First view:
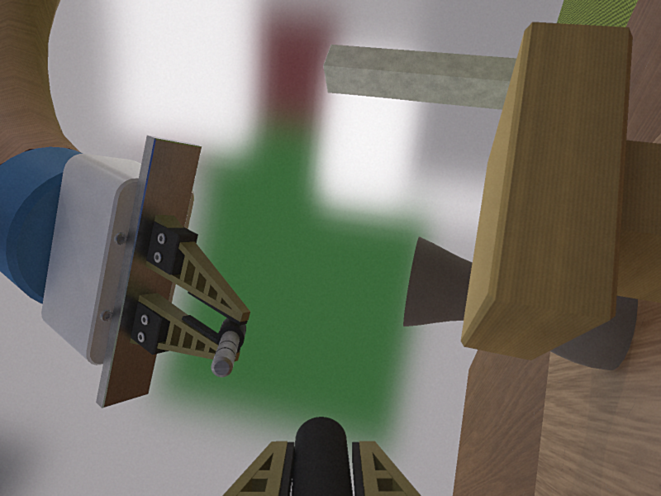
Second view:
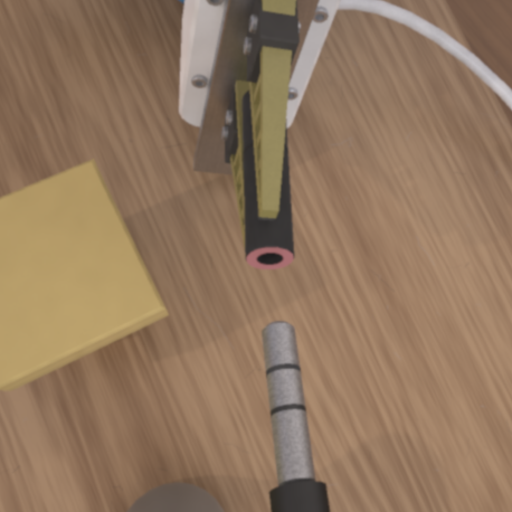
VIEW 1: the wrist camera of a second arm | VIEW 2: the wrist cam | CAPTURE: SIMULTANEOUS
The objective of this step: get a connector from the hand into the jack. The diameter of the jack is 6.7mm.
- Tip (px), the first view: (221, 368)
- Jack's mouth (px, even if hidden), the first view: (320, 439)
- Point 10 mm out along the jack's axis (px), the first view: (320, 418)
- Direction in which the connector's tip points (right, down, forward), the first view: [0.11, 0.11, -0.99]
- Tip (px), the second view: (277, 326)
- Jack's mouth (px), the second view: (270, 258)
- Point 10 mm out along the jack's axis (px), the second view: (271, 295)
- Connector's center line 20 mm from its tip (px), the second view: (290, 429)
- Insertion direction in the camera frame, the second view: [-0.06, -0.88, 0.47]
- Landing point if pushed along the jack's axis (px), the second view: (271, 193)
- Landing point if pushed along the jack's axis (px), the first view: (197, 419)
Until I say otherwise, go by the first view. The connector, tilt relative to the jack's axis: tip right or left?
Right
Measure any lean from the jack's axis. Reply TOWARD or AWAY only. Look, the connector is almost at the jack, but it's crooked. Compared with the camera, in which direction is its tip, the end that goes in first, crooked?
TOWARD
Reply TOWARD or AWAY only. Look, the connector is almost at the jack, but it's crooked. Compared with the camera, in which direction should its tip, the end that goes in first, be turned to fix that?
AWAY
